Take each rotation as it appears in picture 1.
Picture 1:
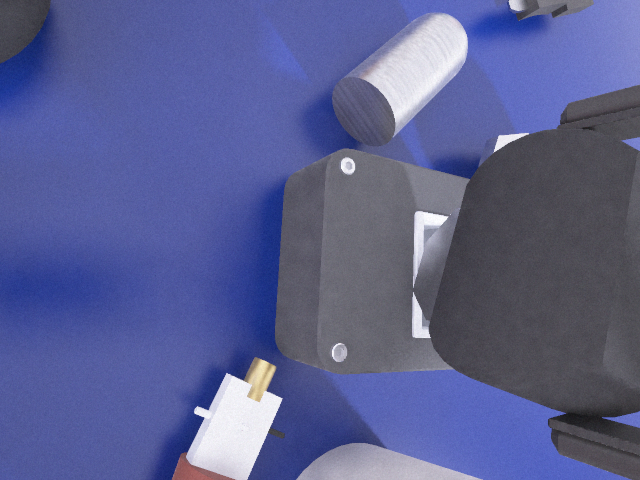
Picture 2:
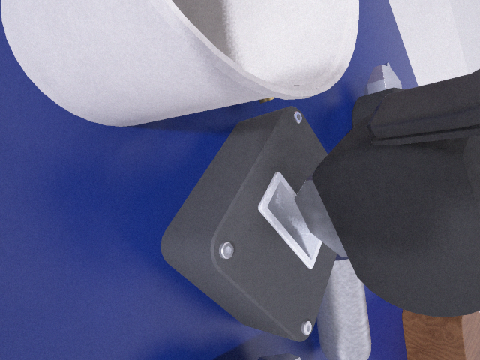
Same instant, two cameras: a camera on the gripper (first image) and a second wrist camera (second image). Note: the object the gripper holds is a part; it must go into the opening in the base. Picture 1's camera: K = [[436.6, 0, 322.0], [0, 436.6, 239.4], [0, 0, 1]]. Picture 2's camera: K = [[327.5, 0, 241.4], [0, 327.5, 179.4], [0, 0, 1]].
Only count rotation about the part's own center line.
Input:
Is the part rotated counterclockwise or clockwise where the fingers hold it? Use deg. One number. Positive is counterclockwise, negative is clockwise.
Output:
-16

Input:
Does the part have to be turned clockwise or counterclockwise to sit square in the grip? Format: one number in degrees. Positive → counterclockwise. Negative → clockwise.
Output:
+16
